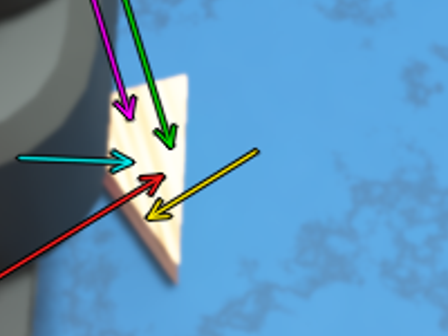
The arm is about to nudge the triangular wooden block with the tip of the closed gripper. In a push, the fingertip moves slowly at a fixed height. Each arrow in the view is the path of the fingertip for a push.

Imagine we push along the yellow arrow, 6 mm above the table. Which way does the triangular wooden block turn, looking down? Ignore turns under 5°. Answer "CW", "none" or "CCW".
CW
